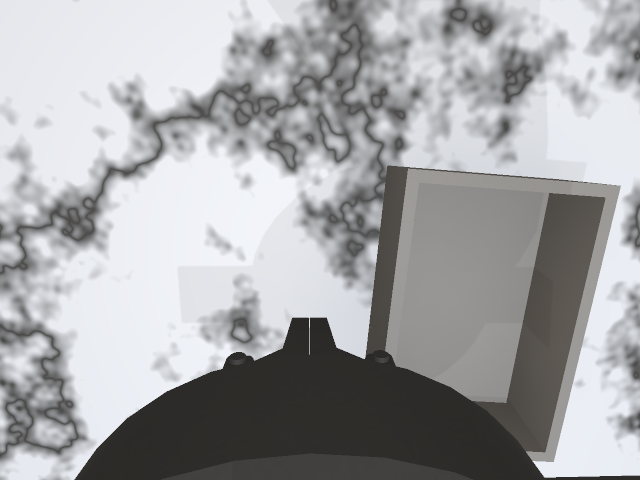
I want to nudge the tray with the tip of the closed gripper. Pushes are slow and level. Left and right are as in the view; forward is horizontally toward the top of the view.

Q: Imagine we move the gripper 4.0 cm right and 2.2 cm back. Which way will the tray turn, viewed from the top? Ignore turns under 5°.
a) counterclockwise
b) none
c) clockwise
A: a

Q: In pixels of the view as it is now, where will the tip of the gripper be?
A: [413, 394]

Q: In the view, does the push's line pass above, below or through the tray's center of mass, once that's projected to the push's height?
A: Below it
